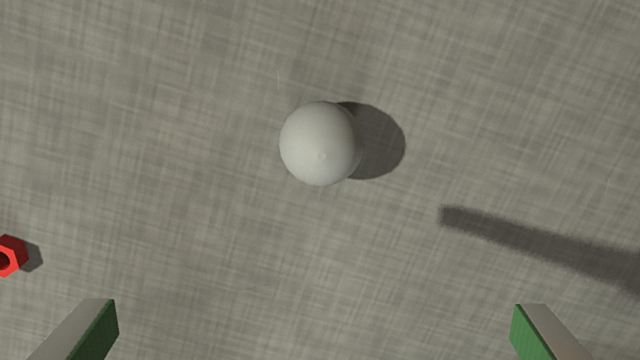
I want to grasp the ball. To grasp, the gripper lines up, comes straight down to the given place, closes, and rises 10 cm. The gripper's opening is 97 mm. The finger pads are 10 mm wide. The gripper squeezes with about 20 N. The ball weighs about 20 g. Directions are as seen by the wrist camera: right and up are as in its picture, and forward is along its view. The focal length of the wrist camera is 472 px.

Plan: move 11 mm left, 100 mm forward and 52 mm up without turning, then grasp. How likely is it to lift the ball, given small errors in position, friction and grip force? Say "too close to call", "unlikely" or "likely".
too close to call

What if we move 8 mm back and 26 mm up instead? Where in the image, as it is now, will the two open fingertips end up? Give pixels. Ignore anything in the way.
(101, 214) and (526, 219)

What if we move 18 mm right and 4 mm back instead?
(186, 321) and (594, 326)

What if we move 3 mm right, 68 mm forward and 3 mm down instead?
(201, 274) and (449, 277)

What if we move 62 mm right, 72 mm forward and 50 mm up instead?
(349, 138) and (591, 141)
